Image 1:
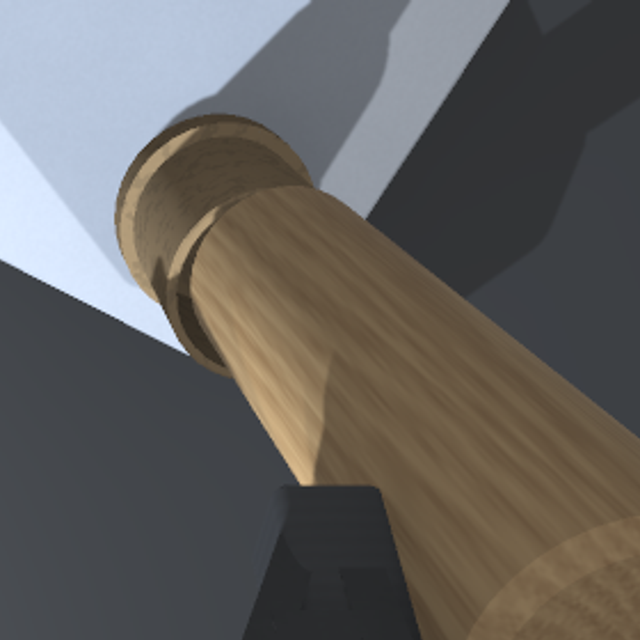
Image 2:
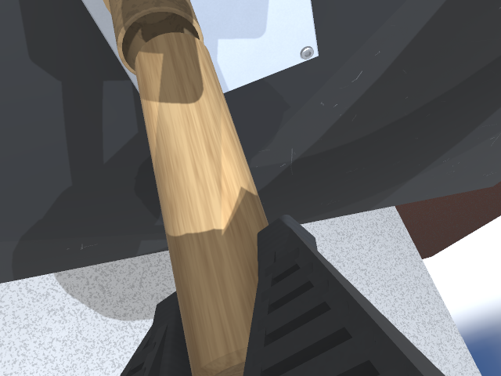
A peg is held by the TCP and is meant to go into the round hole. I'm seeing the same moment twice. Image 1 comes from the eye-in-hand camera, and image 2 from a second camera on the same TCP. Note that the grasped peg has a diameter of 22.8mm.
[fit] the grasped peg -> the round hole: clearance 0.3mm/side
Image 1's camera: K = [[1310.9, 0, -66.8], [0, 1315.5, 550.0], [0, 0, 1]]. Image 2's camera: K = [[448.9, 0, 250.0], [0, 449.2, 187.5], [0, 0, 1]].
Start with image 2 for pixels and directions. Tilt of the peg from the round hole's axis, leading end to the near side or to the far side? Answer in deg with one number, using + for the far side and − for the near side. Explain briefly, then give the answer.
If it were straight, the peg would be seen about 37° from end-on
It's seen about 38° from end-on
Its rear end leans 38 - 37 = 1° to the far side, so its leading end points to the near side
Answer: -1
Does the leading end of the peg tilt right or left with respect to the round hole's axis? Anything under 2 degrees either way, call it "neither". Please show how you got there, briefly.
Leading end at (172, 62)
50 mm back along its center line: (207, 192)
If it were straight, that would be at (209, 189)
The difference has a component of 3.1 px left
At about 4.21 px/mm, that's 3.1 / 4.21 = 0.7 mm
Its rear end leans asin(0.7 / 50) = 1° that way, so its leading end points right
Answer: neither
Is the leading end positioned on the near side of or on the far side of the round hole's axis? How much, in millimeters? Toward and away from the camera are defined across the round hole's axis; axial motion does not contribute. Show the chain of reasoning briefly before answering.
Image 2: leading end at (172, 62), round hole at (161, 47)
Image 1: leading end at (277, 273), round hole at (266, 288)
Let g be the gap along the axis, d the offset away from image 2's camera, and s the offset to the right in image 2
s ≈ 1.9 mm
In image 2 it looks 4.8 mm out along the axis: 0.57 g + 0.82 d - 0.01 s = 4.8
In image 1 it looks 2.2 mm across the axis (right is positive): 0.97 d - 0.24 s = 2.2
Solving: g = 4.5 mm, d = 2.7 mm
Answer: 2.7 mm to the far side
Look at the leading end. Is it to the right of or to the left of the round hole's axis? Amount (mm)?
1.9 mm right
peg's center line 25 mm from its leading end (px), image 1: (335, 338)
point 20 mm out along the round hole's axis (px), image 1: (304, 339)
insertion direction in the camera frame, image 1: [0.00, -0.47, 0.88]
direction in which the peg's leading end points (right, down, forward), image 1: [-0.02, -0.47, 0.88]
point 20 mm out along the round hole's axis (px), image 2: (173, 89)
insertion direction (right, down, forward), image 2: [-0.28, -0.77, 0.58]
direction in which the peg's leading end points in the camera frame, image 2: [-0.26, -0.78, 0.57]
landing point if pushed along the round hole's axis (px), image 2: (170, 53)
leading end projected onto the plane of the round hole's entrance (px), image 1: (269, 263)
